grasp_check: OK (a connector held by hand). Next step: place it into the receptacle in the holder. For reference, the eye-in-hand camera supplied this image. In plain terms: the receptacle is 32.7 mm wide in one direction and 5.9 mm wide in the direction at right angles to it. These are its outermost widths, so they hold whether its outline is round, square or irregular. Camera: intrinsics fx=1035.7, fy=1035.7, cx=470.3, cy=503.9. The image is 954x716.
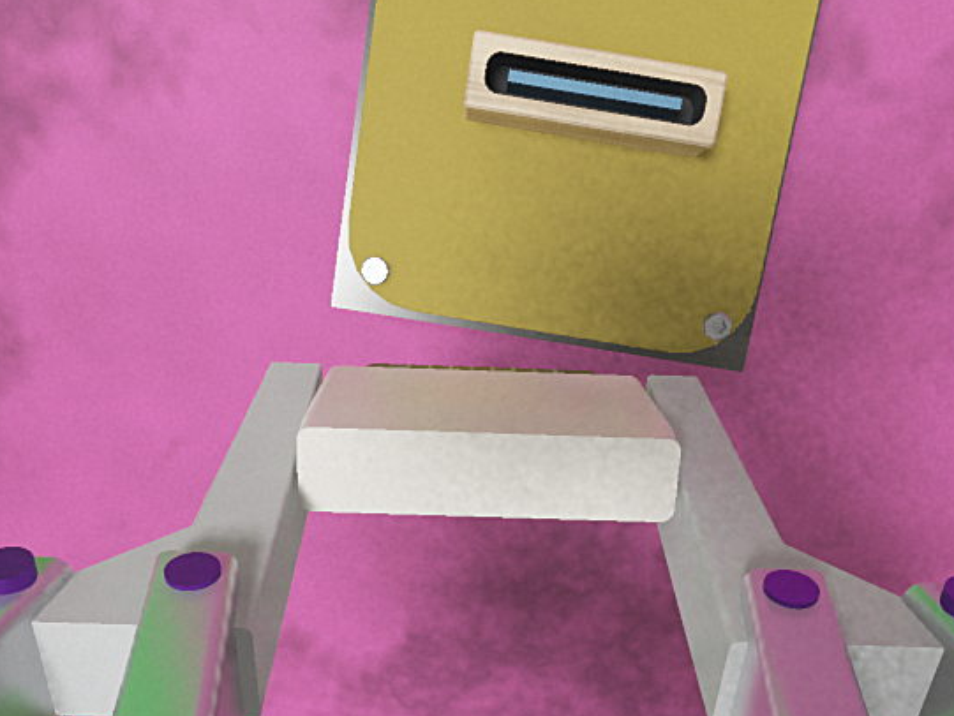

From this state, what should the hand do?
Swing the connector's back end 8 degrees up in the image, pivoting on its leading end. Turn it 7 degrees clockwise, as seen from its back end. Shift the connector 16.7 mm right and 41.1 mm up in the image. Then slide it straight in.

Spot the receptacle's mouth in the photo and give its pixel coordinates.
[595, 88]

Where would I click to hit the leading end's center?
[481, 385]

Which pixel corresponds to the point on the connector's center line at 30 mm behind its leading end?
[486, 452]

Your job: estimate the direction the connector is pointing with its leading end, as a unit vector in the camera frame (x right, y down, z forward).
[-0.01, -0.34, 0.94]

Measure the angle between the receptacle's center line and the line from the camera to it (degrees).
11 degrees

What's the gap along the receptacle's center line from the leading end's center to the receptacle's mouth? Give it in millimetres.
Can't tell exactly when looking along the axis: roughly 11 to 28 mm. A look from the side would help.

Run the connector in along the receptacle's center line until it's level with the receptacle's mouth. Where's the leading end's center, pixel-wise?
[480, 371]
